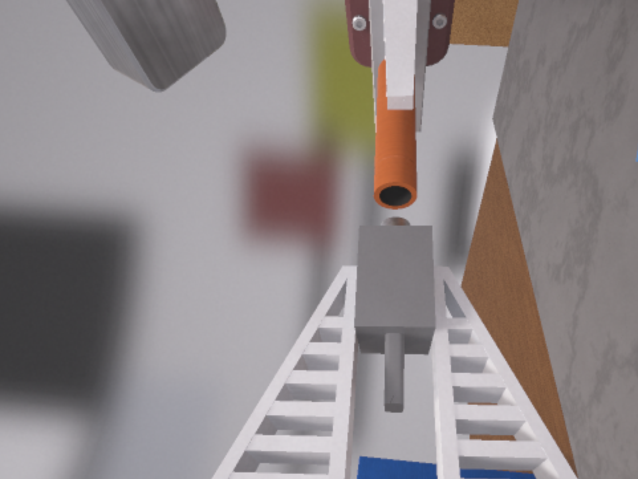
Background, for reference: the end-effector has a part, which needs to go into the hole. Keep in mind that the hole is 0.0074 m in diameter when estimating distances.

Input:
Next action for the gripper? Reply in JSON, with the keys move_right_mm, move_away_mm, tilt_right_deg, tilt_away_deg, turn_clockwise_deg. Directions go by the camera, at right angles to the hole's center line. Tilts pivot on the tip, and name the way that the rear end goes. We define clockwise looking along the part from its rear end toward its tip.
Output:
{"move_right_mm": -0.1, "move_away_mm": -4.5, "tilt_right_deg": 0, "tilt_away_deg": 0, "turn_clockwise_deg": 0}
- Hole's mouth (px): (395,196)
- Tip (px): (395,225)
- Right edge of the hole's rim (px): (411,196)
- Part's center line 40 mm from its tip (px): (394,400)
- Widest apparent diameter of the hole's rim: 32 px
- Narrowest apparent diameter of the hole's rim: 20 px
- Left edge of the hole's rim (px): (379,196)
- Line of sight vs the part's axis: 56 degrees
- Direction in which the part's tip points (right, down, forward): [0.03, -0.91, 0.42]
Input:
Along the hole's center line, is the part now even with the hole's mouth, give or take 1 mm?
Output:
No
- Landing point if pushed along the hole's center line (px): (395,208)
